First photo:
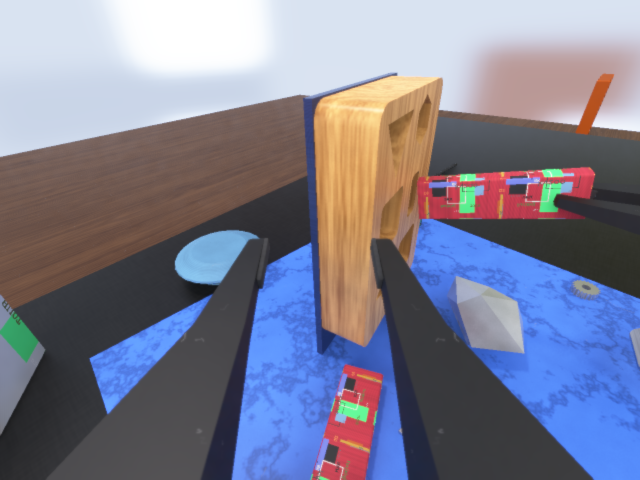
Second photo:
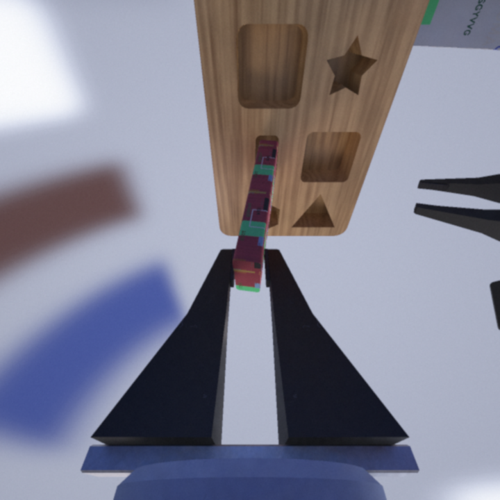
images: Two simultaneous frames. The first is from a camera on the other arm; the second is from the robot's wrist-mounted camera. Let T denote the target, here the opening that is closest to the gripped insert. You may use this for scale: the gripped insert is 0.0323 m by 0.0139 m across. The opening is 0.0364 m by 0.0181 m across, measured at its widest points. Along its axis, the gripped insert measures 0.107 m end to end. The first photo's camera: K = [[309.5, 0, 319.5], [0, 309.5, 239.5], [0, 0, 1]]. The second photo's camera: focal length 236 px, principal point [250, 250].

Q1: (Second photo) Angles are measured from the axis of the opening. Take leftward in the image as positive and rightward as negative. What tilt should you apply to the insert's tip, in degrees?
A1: 10°
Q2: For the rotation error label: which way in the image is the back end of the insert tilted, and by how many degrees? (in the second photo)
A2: Left, 10°
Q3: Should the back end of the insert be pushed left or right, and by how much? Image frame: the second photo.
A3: Right, 10°
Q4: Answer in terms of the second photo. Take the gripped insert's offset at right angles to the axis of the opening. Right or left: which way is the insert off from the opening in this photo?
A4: It's off to the right.
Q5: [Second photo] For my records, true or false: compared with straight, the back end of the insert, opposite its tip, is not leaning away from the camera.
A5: False
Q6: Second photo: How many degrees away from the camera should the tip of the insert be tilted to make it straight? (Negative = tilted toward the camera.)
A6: 9°
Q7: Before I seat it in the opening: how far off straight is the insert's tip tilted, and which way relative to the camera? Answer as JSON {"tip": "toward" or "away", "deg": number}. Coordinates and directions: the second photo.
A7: {"tip": "toward", "deg": 9}
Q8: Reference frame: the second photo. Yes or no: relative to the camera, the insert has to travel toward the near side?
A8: No
